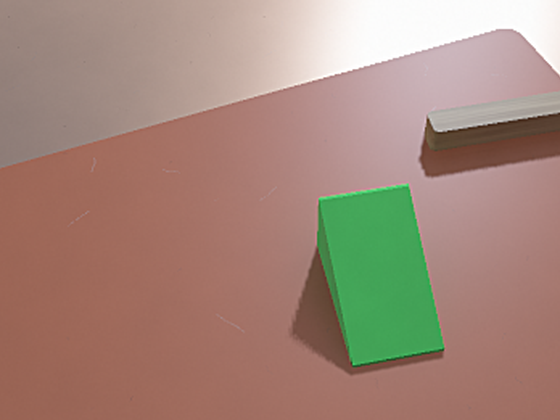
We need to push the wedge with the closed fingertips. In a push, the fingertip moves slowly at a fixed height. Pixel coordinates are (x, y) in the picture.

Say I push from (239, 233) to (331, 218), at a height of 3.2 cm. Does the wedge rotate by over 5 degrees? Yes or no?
Yes
